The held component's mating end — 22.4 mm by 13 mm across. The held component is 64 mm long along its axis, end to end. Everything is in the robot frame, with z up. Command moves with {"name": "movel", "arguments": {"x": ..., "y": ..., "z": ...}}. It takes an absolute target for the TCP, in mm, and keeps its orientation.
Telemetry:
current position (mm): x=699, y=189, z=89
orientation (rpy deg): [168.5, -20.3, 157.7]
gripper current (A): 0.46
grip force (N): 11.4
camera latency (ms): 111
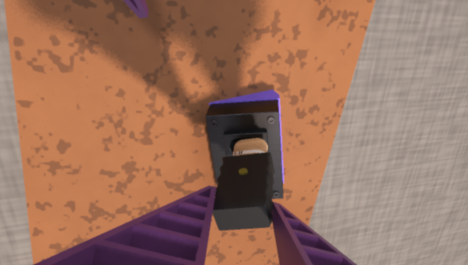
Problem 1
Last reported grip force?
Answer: 11.4 N
